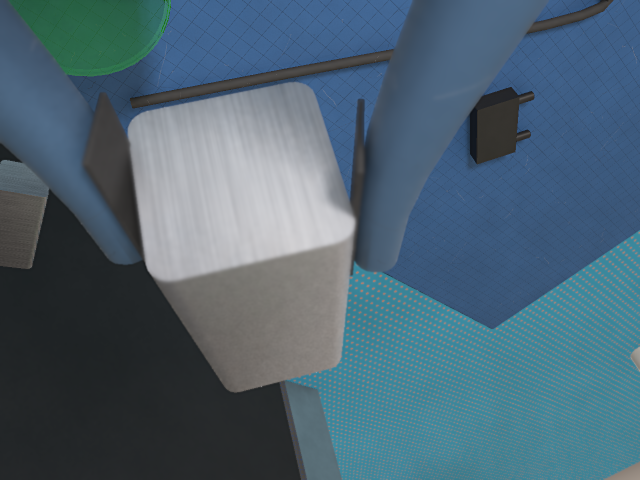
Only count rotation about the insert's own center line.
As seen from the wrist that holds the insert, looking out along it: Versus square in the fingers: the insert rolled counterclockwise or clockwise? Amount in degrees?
Counterclockwise, 17 deg

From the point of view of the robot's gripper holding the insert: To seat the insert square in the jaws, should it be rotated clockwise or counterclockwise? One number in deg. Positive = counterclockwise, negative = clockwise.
-17

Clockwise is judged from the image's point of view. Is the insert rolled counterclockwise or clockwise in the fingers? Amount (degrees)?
Counterclockwise, 17 deg

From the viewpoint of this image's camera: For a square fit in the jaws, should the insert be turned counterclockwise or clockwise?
Clockwise
